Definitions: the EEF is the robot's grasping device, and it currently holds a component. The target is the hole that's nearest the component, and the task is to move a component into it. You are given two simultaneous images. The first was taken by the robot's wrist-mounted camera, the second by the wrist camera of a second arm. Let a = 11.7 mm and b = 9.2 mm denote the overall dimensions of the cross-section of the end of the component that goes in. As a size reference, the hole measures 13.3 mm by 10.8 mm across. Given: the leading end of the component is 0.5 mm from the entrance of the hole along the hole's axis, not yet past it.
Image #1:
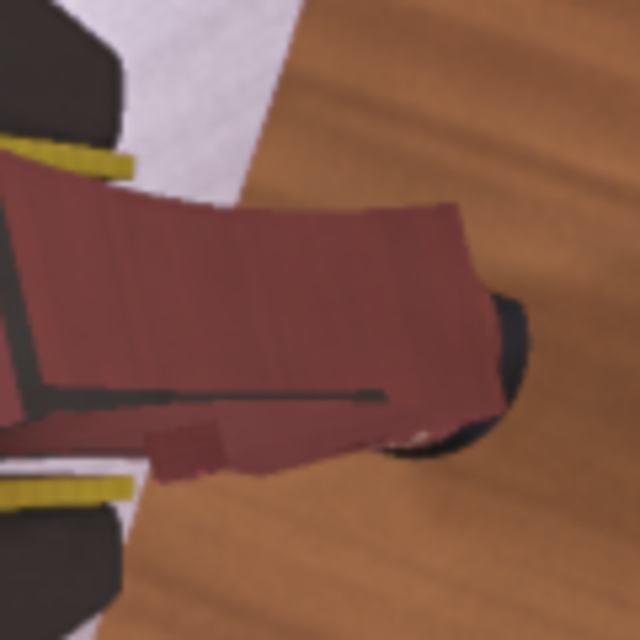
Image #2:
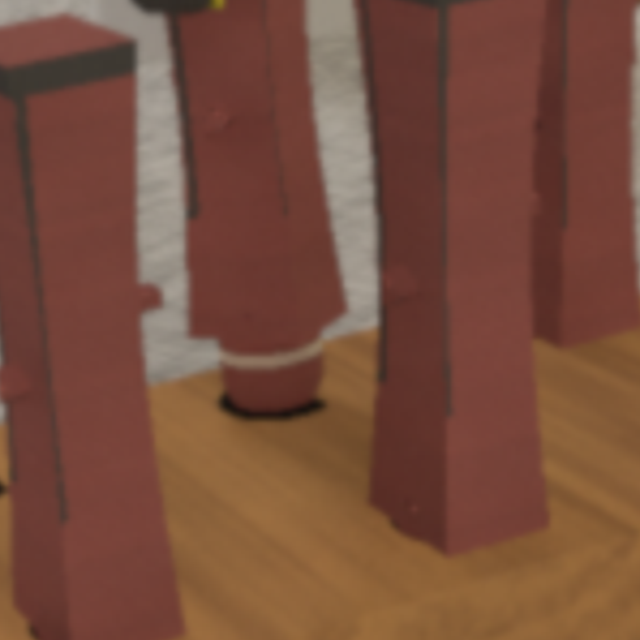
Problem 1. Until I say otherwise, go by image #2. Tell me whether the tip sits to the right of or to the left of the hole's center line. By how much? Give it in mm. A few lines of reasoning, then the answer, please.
Tip at x=275, y=395, hole at x=275, y=398
Gap along the axis ≈ 0.5 mm
Pushed straight in, it lands at x=275, y=399
Its miss has a component of 0.3 px to the right
Scale that way ≈ 8.78 px/mm
Offset = 0.3 / 8.78 = 0.0 mm
Answer: 0.0 mm
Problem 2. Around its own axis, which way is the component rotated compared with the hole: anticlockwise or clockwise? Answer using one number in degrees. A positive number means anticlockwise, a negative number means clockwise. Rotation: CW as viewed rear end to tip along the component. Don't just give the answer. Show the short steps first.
Across its tip, its midline runs from x=239, y=392 to x=312, y=398
Matched to the hole, that would run from x=255, y=385 to x=295, y=406
So it's rolled about 34° anticlockwise
Answer: 34
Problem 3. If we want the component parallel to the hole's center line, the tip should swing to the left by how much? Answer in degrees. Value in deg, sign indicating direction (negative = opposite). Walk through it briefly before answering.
Tip at x=275, y=395
30 mm back along its center line: x=248, y=139
If it were straight, that would be at x=260, y=141
The difference has a component of 11.3 px to the left
At about 9.25 px/mm, that's 11.3 / 9.25 = 1.2 mm
Its rear end leans asin(1.2 / 30) = 2° that way, so its tip points to the right
Answer: 2
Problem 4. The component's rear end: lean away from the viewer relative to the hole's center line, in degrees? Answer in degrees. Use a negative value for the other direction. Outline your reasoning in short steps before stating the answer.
If it were straight, the component would be seen about 67° from end-on
It's seen about 70° from end-on
Its rear end leans 70 - 67 = 3° away from the viewer, so its tip points toward the viewer
Answer: 3
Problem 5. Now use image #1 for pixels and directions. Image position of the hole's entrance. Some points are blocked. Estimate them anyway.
x=416, y=341
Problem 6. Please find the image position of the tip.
x=415, y=343
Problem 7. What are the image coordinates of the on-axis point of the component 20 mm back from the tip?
x=273, y=338
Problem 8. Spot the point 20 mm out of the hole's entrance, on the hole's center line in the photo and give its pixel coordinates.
x=298, y=340
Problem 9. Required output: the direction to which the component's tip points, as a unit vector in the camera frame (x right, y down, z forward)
[0.33, -0.01, 0.94]
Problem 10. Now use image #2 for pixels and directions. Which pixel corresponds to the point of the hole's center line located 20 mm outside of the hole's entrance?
x=265, y=233
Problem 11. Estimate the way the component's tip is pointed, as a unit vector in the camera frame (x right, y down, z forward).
[0.16, 0.92, 0.37]
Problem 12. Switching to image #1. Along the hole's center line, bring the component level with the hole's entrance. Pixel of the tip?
x=418, y=343
